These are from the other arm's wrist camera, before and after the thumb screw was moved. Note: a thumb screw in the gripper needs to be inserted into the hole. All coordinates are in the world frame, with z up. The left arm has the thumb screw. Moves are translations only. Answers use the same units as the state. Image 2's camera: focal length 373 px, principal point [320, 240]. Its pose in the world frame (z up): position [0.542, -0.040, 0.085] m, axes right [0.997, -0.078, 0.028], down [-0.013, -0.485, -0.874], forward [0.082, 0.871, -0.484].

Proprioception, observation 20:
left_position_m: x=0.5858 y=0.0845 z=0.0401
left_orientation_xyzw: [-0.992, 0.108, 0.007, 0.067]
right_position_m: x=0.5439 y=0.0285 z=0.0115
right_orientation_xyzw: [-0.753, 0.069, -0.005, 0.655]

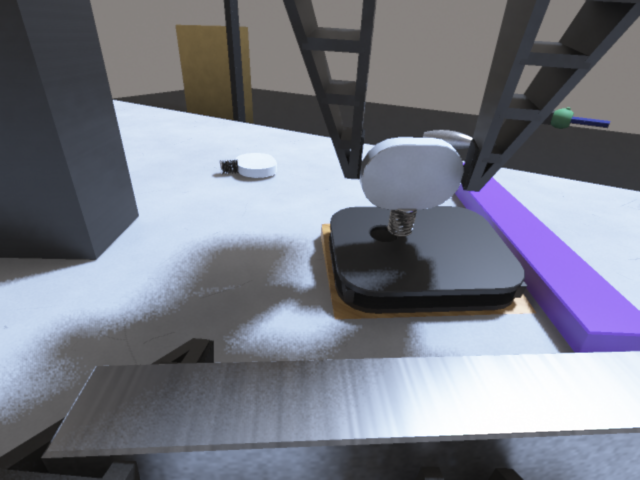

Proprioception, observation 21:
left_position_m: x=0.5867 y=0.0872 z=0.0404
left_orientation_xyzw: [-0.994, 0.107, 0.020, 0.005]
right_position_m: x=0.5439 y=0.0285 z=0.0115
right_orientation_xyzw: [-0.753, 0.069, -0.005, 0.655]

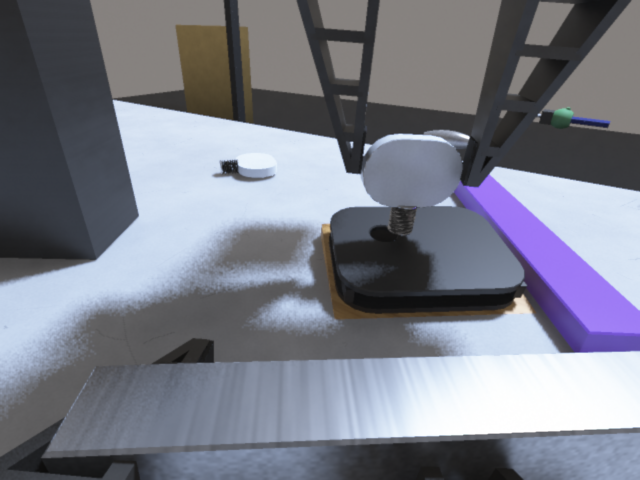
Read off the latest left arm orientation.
[-0.994, 0.107, 0.020, 0.005]

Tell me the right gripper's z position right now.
0.0115 m

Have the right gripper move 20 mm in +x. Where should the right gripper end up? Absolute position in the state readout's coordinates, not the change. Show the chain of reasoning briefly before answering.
Now at x=0.5439 y=0.0285 z=0.0115
Move by x=0.0200 y=0.0000 z=0.0000
x: 0.5439 + 0.0200 = 0.5639
y: 0.0285 + 0.0000 = 0.0285
z: 0.0115 + 0.0000 = 0.0115
=> x=0.5639 y=0.0285 z=0.0115
